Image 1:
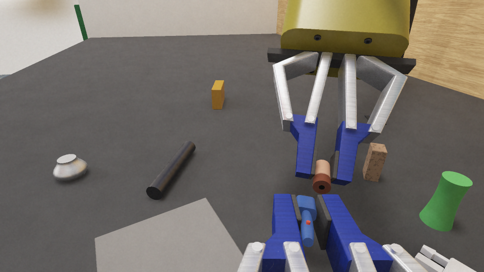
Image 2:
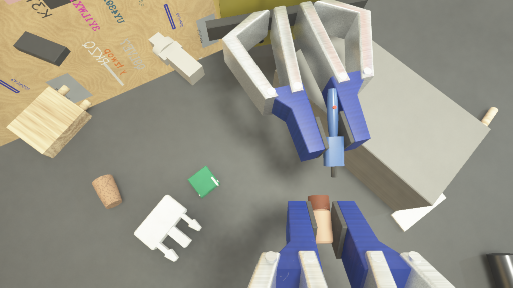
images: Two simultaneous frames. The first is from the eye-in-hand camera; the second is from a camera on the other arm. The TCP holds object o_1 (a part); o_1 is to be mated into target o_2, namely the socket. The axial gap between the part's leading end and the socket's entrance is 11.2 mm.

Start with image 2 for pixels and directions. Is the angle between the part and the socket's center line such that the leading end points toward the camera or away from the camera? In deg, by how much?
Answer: away, 21 degrees

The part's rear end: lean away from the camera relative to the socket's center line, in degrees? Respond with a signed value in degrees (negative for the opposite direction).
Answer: -21

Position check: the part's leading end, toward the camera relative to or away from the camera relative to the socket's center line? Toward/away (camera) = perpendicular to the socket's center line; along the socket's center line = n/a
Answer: away

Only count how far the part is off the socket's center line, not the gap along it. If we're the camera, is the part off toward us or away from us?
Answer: away from us

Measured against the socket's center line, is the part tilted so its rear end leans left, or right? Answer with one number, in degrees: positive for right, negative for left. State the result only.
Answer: +4

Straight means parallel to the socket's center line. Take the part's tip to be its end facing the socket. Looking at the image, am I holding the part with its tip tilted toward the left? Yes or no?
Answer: Yes

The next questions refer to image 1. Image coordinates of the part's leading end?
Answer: (304, 197)

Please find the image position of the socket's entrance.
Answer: (321, 187)

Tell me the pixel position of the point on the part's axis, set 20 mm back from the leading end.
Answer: (305, 211)

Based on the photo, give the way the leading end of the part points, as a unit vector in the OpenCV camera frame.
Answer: [0.21, -0.16, 0.96]

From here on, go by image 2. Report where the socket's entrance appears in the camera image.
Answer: (318, 196)

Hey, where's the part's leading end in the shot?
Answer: (334, 177)

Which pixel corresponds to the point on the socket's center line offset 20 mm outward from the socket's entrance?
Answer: (315, 161)

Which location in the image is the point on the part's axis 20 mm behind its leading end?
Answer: (333, 142)

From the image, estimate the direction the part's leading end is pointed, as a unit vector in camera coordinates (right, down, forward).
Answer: [0.02, 1.00, 0.01]

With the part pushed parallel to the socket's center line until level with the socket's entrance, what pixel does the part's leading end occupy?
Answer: (336, 197)

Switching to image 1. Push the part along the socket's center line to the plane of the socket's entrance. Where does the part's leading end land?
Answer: (305, 185)
